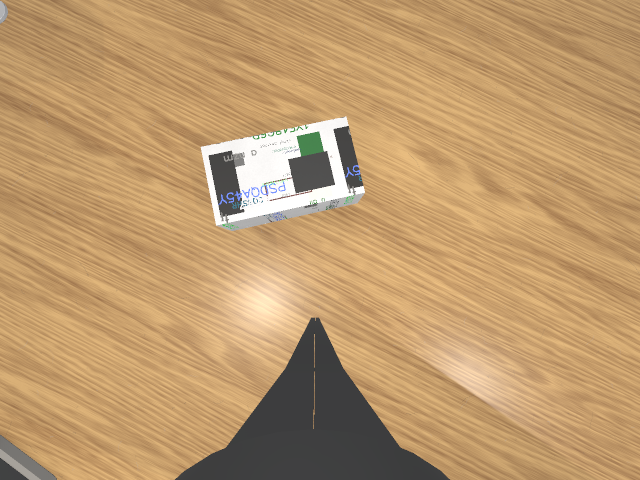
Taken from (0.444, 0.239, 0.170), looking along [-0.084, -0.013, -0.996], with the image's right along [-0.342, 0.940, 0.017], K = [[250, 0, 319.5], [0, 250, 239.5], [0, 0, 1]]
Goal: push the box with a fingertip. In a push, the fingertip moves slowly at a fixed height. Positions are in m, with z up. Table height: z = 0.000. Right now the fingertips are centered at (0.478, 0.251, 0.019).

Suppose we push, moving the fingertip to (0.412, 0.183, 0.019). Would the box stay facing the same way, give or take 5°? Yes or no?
No

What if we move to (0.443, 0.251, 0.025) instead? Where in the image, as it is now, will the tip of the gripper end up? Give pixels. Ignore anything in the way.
(335, 266)

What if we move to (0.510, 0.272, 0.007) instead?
(329, 379)

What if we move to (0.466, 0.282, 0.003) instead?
(365, 315)
